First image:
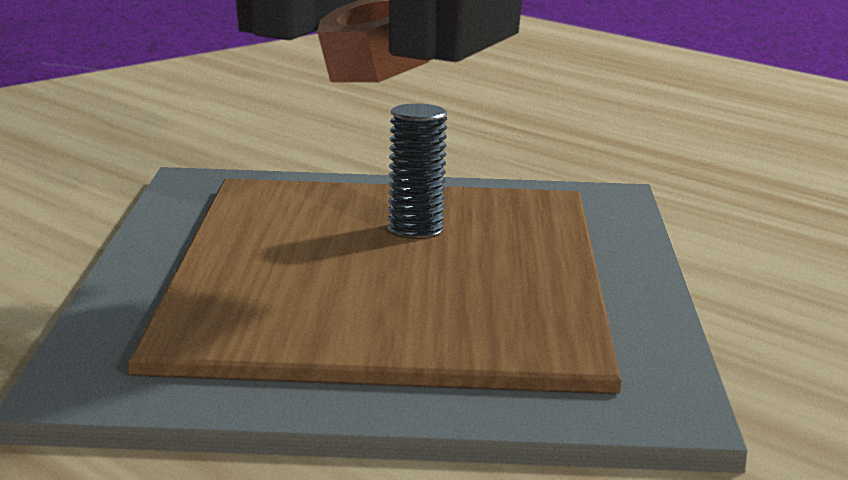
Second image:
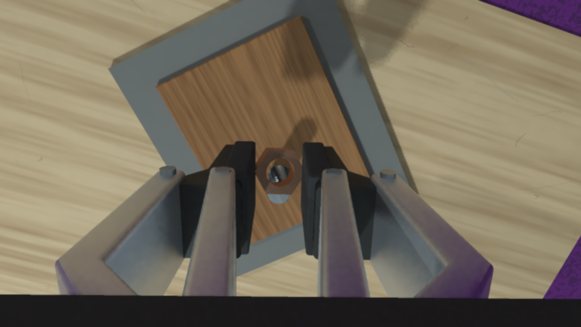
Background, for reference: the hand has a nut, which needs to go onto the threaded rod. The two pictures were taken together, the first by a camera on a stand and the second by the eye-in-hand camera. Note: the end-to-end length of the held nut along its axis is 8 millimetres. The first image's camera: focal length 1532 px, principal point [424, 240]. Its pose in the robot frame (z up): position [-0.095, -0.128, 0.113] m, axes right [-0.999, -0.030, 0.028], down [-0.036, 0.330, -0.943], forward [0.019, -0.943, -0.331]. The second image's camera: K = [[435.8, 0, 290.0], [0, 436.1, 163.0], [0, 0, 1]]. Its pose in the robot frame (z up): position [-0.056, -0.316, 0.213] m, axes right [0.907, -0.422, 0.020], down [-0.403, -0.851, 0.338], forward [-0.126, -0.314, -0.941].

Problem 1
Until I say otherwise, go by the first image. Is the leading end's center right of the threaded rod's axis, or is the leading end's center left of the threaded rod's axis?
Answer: Left

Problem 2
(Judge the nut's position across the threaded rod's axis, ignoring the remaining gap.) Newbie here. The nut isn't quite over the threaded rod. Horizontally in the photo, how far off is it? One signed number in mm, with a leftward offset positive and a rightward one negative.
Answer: +6 mm

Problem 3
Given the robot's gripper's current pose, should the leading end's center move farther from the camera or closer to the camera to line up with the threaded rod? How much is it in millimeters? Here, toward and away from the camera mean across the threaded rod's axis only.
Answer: 14 mm farther

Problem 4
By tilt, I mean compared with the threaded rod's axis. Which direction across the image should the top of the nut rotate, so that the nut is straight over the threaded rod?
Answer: Right

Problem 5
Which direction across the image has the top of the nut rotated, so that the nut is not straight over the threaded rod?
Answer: Left

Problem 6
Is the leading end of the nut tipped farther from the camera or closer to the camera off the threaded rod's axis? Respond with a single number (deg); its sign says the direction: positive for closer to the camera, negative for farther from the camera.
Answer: -6

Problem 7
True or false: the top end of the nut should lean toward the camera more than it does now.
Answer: False
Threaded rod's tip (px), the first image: [418, 110]
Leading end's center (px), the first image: [381, 63]
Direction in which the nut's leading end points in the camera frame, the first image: [0.22, 0.88, 0.43]
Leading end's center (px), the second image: [276, 169]
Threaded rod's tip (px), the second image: [278, 193]
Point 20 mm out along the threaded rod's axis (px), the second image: [278, 215]
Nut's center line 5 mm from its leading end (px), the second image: [278, 171]
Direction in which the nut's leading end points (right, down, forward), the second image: [-0.19, -0.13, 0.97]
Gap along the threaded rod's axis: 11 mm
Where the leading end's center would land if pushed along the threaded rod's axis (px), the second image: [277, 159]
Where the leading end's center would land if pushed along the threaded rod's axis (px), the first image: [380, 130]

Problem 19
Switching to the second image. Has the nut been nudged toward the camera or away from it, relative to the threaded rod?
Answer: Toward it

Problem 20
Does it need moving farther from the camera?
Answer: Yes.
